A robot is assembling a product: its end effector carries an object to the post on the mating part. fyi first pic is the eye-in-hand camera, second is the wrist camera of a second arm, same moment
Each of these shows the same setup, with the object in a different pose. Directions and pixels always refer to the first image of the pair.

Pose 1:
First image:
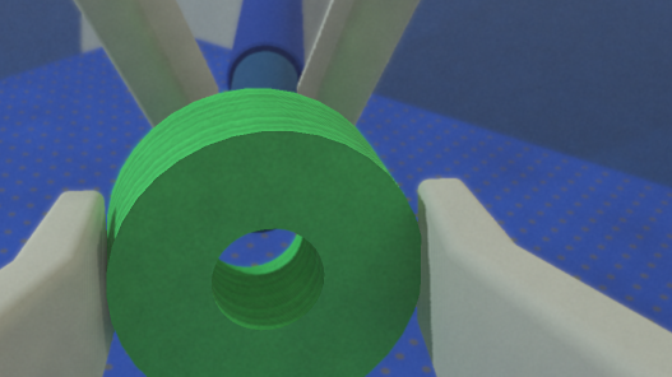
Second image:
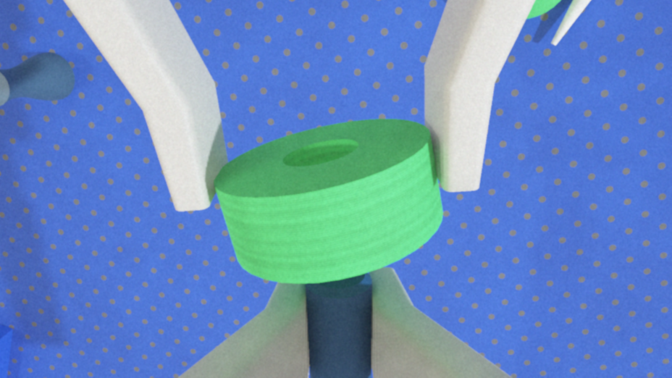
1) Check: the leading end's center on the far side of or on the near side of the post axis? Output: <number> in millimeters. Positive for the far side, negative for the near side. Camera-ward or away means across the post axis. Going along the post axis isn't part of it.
-2
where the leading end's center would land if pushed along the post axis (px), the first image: (253, 184)
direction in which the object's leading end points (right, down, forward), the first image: [-0.12, -0.27, 0.95]

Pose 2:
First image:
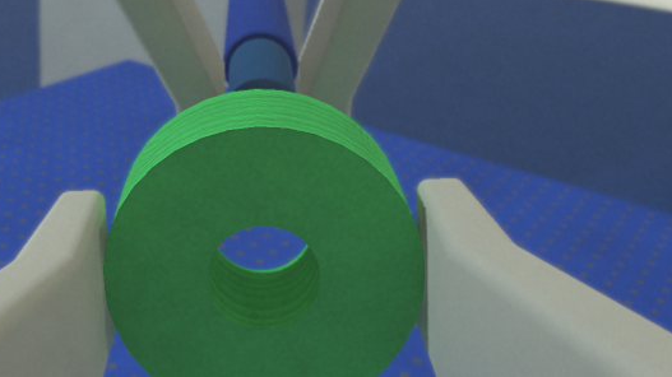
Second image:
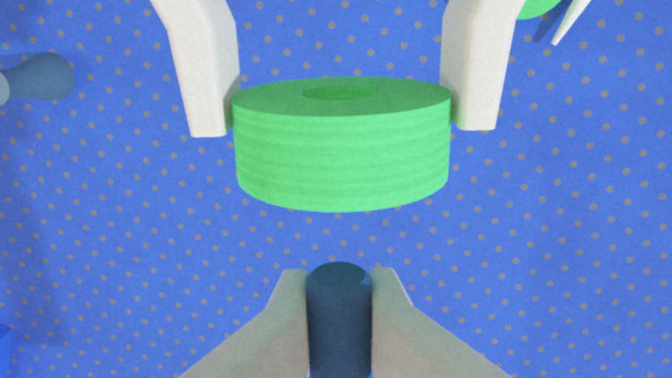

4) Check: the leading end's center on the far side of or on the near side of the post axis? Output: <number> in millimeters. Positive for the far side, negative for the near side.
2
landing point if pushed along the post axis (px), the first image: (259, 166)
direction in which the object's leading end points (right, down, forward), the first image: [0.02, -0.23, 0.97]
